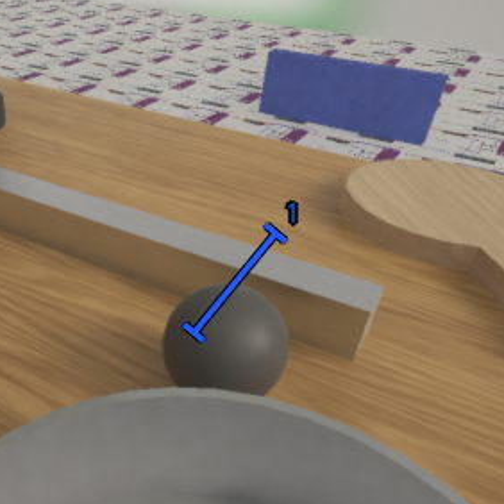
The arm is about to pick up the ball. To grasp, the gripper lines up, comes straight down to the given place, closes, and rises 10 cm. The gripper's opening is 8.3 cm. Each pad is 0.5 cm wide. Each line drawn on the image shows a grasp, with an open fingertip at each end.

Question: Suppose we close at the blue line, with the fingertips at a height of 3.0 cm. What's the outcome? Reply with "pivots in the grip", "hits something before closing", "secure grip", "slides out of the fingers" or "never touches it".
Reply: hits something before closing
